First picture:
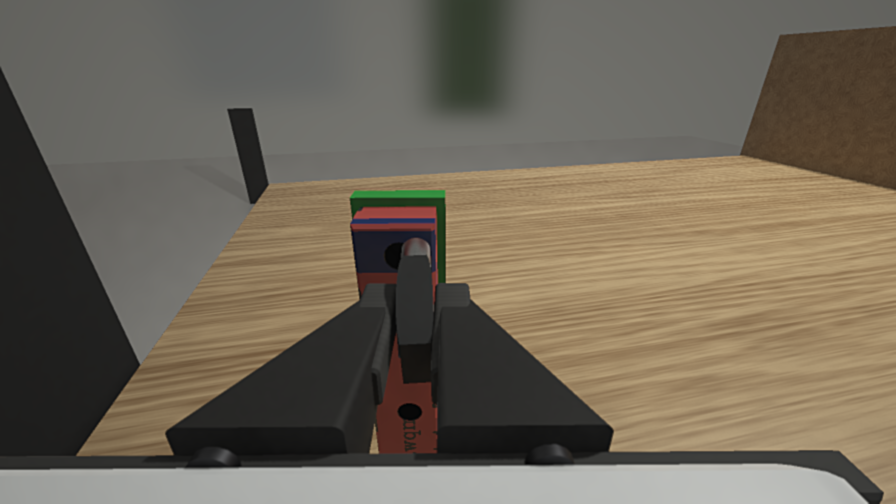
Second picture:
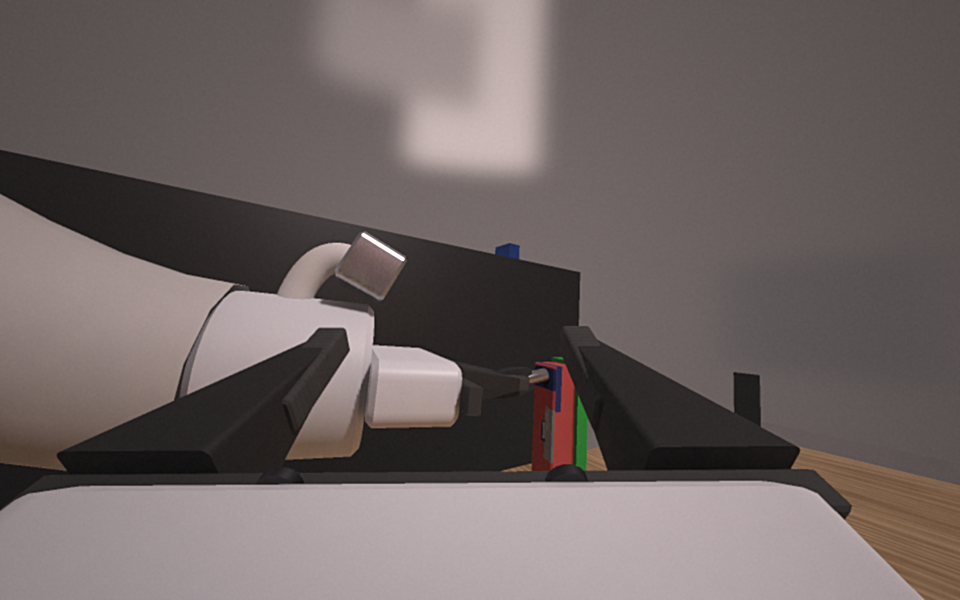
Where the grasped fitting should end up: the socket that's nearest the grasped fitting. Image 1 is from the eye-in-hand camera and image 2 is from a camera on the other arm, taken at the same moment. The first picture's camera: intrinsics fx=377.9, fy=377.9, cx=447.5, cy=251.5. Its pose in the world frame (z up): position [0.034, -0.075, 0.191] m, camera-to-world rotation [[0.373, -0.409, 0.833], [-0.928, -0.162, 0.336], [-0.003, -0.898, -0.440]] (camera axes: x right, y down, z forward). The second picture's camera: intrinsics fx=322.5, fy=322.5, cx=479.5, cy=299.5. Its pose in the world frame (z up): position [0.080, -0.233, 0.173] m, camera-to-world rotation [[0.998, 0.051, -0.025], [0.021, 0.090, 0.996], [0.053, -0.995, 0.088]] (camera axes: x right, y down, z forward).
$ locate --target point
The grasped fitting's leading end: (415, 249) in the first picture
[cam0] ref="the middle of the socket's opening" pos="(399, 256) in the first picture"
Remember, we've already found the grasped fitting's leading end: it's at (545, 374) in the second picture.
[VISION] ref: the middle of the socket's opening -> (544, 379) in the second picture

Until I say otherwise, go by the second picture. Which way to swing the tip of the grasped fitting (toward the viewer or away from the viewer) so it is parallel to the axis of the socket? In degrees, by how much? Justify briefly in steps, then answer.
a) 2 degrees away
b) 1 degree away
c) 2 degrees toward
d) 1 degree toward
Tip at (545, 374)
10 mm back along its center line: (531, 377)
If it were straight, that would be at (530, 374)
The difference has a component of 0.3 px toward the viewer
At about 0.85 px/mm, that's 0.3 / 0.85 = 0.4 mm
Its back end leans asin(0.4 / 10) = 2° that way, so its tip points away from the viewer
=> c
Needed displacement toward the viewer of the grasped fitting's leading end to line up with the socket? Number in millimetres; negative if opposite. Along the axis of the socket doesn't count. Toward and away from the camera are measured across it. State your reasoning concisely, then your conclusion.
The second picture: tip at (545, 374), socket at (544, 379)
The first picture: tip at (415, 249), socket at (399, 256)
Let g be the gap along the axis, d the offset away from the second picture's camera, and s the offset downward in the second picture
s ≈ -3.1 mm
In the second picture it looks -0.2 mm out along the axis: 0.84 g + 0.54 d = -0.2
In the first picture it looks 3.8 mm across the axis (right is positive): -0.91 d + 0.41 s = 3.8
Solving: g = 3.3 mm, d = -5.6 mm
=> -5.6
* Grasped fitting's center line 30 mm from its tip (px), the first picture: (416, 332)
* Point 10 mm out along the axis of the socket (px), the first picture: (395, 273)
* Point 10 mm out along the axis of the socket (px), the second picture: (531, 379)
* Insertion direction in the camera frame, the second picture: [0.93, 0.08, 0.35]
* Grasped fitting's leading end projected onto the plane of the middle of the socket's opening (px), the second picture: (549, 374)
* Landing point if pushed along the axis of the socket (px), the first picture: (416, 243)
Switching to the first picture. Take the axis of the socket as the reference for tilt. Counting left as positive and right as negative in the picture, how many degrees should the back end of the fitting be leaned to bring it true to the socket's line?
6°
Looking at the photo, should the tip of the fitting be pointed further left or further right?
It should be pointed further right.
